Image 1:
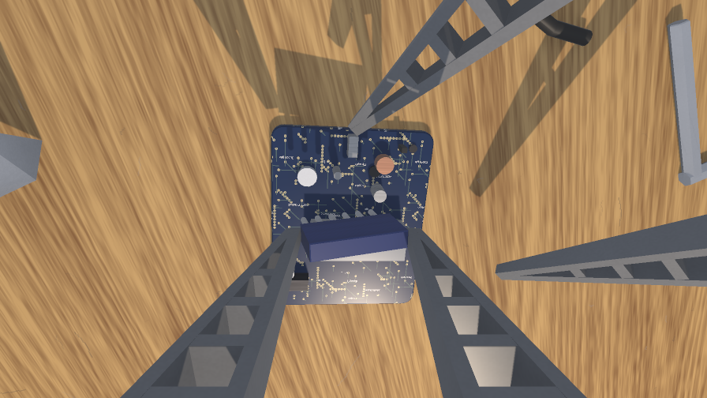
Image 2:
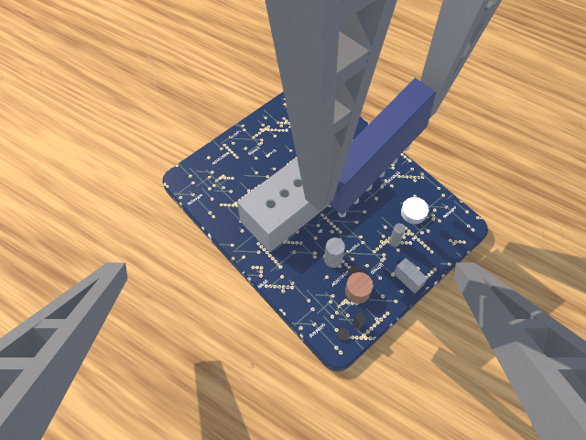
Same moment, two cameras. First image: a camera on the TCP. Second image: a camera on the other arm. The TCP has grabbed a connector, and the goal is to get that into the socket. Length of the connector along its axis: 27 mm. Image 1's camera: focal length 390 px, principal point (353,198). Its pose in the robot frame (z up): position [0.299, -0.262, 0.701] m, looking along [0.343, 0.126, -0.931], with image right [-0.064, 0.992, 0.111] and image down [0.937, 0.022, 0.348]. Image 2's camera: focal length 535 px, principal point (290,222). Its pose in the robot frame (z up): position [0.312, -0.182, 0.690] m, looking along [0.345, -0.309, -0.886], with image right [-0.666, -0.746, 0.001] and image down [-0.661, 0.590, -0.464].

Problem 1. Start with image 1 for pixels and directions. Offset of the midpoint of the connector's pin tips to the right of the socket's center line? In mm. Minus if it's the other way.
-5
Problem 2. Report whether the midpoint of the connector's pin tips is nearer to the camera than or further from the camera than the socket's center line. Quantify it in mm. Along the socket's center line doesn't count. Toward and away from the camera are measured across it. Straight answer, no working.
Nearer, 18 mm
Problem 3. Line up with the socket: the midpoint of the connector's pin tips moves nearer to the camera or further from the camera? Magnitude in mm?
Further, 18 mm
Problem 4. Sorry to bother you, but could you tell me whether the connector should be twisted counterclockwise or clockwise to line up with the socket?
Clockwise
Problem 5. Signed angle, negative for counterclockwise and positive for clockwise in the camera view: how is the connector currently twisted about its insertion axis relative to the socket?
-3.7°
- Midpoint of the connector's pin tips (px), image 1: (337,215)
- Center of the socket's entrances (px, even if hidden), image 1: (359,246)
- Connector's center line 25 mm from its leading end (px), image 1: (358,243)
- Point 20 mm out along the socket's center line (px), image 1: (366,272)
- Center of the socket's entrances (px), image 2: (304,177)
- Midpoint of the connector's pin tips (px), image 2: (374,180)
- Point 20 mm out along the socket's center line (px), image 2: (306,134)
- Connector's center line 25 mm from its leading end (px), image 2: (378,136)
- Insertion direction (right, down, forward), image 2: [0.00, 0.46, 0.89]
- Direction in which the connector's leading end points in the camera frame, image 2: [0.11, 0.32, 0.94]
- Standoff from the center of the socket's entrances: 7 mm
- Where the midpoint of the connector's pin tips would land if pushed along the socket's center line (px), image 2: (370,194)
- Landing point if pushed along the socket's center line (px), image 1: (336,208)
